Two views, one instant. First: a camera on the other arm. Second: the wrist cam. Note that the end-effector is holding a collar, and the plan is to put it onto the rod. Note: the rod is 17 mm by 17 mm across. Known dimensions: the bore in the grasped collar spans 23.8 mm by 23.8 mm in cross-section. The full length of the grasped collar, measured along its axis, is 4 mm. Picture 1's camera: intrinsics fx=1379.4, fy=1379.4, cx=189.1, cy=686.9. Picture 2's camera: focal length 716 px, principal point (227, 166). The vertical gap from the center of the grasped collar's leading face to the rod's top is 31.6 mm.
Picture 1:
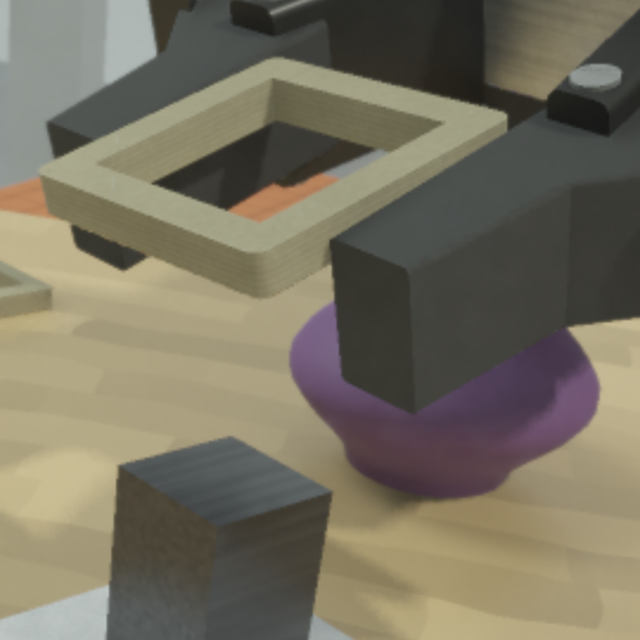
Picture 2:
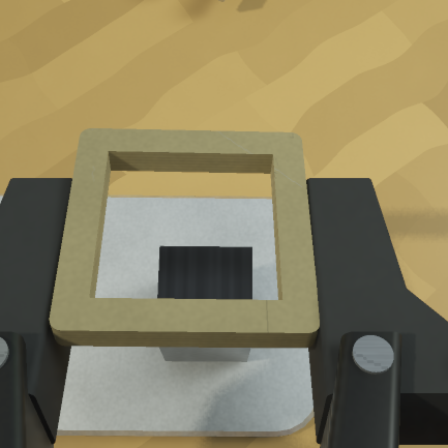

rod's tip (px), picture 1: (225, 478)
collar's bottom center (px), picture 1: (271, 188)
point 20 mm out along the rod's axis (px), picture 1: (246, 300)
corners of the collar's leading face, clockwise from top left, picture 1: (41, 213), (278, 97), (514, 161), (262, 304)
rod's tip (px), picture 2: (205, 292)
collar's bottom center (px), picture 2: (188, 238)
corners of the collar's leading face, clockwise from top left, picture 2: (84, 147), (297, 151), (316, 349), (52, 347)
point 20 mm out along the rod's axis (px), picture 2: (203, 261)
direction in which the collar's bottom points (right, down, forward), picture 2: [-0.04, 0.64, 0.77]
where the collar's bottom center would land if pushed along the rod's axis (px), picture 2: (195, 291)
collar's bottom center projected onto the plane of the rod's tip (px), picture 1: (235, 484)
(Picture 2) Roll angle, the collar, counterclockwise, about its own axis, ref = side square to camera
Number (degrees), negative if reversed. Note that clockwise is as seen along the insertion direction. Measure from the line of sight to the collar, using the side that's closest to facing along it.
-2
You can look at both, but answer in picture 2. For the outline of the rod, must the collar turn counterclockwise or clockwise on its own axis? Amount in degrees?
0 degrees
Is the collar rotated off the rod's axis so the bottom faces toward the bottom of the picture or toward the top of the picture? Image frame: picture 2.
down
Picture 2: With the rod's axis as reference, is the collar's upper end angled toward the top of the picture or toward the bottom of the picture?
up
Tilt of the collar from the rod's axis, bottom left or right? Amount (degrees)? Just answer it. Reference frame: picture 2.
2 degrees left
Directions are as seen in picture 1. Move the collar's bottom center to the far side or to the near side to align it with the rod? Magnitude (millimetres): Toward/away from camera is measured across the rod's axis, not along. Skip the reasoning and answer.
1.3 mm to the far side
